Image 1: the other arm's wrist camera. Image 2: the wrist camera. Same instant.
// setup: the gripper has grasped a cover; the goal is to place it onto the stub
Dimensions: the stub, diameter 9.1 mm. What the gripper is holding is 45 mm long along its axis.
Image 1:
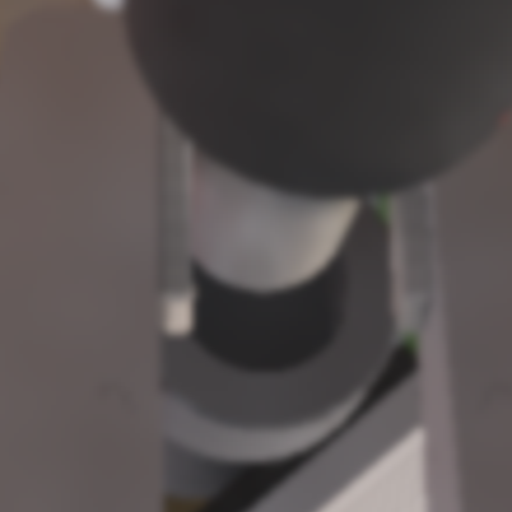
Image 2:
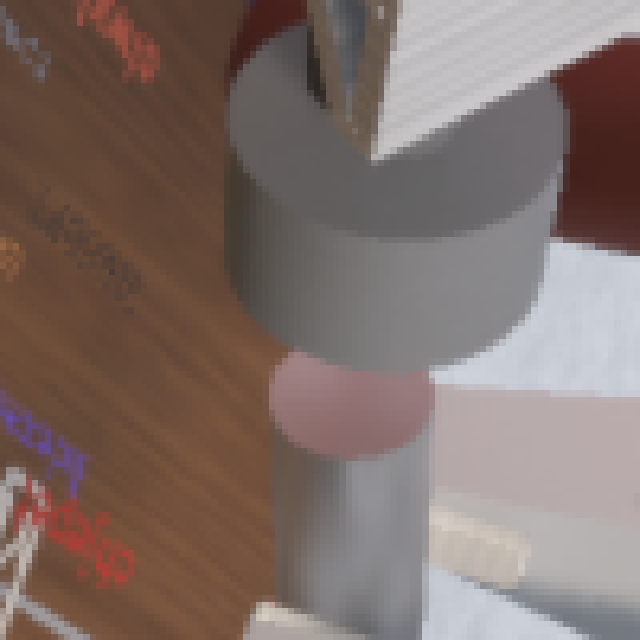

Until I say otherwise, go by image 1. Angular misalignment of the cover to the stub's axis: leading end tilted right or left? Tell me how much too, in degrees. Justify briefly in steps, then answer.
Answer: Leading end at (261, 283)
30 mm back along its center line: (202, 401)
If it were straight, that would be at (223, 379)
The difference has a component of 21.9 px left
At about 15.27 px/mm, that's 21.9 / 15.27 = 1.4 mm
Its tail end leans asin(1.4 / 30) = 3° that way, so its leading end points right
Final answer: 3 degrees right
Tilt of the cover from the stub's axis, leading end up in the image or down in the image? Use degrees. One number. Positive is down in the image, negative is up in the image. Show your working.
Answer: Leading end at (261, 283)
30 mm back along its center line: (202, 401)
If it were straight, that would be at (223, 379)
The difference has a component of 22.3 px down in the image
At about 15.49 px/mm, that's 22.3 / 15.49 = 1.4 mm
Its tail end leans asin(1.4 / 30) = 3° that way, so its leading end points up in the image
Final answer: -3
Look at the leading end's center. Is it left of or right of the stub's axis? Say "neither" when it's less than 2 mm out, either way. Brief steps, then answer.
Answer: Leading end at (261, 283), stub at (260, 201)
Gap along the axis ≈ 11.1 mm
Pushed straight on, it lands at (279, 238)
Its miss has a component of 18.5 px right
Scale that way ≈ 19.53 px/mm
Offset = 18.5 / 19.53 = 0.9 mm
Final answer: neither
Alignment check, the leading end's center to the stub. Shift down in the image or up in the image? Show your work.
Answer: Leading end at (261, 283), stub at (260, 201)
Gap along the axis ≈ 11.1 mm
Pushed straight on, it lands at (279, 238)
Its miss has a component of 36.2 px down in the image
Scale that way ≈ 19.33 px/mm
Offset = 36.2 / 19.33 = 1.9 mm
Final answer: up
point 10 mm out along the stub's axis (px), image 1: (245, 245)
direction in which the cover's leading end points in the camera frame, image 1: [0.09, -0.43, -0.90]
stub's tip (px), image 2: (351, 394)
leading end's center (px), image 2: (383, 259)
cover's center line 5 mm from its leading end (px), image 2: (391, 179)
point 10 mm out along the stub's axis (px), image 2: (352, 255)
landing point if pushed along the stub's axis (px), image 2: (380, 415)
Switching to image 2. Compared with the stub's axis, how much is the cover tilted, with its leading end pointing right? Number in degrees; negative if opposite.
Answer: -3
